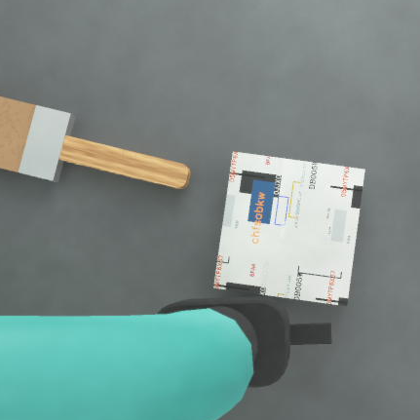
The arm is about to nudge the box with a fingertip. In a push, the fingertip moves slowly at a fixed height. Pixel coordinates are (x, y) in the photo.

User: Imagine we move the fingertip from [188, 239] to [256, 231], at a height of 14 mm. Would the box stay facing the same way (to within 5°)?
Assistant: Yes
